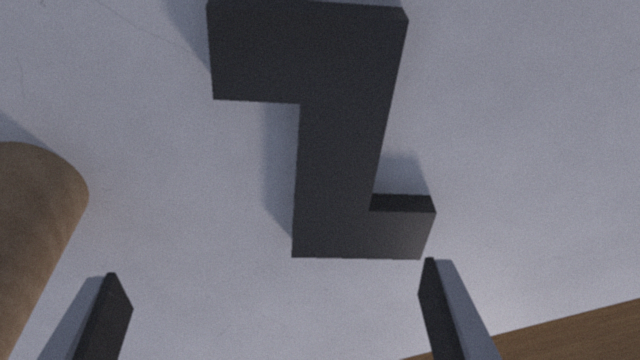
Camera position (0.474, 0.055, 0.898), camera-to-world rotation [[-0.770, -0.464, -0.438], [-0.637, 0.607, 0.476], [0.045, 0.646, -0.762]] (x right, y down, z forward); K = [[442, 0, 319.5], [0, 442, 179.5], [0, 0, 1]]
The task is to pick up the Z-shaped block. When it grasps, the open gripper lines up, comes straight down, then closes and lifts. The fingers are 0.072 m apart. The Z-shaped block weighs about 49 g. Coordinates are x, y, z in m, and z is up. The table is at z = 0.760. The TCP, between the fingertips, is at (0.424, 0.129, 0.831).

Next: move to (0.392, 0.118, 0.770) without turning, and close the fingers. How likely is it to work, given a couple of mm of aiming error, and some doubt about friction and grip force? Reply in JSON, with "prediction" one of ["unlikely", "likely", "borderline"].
{"prediction": "borderline"}

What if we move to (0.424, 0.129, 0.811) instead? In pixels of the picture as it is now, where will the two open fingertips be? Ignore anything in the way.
(145, 227) and (402, 215)

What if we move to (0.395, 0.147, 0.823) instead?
(198, 329) and (432, 317)

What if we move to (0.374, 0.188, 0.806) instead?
(200, 353) and (379, 343)

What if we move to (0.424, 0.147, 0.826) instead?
(103, 304) and (367, 291)
